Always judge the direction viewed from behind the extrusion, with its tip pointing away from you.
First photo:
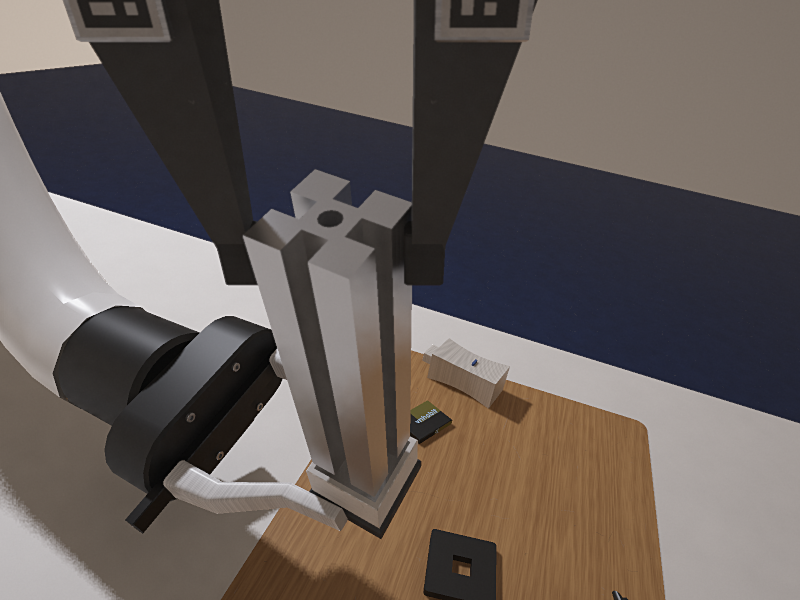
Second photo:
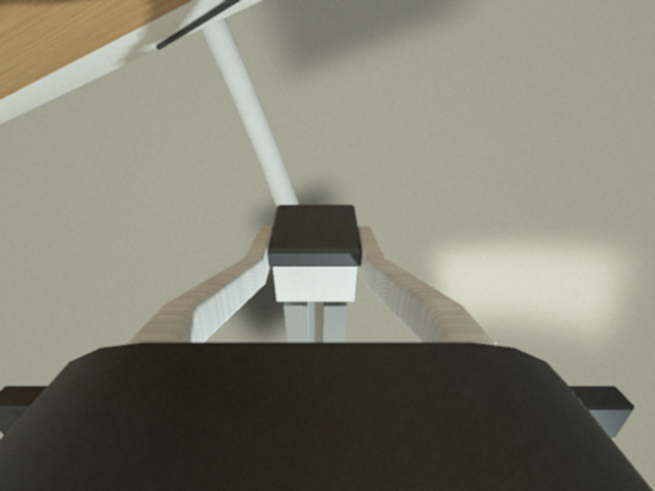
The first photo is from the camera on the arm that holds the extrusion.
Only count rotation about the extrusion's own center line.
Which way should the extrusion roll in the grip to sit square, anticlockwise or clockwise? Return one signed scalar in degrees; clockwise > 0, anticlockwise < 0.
-29
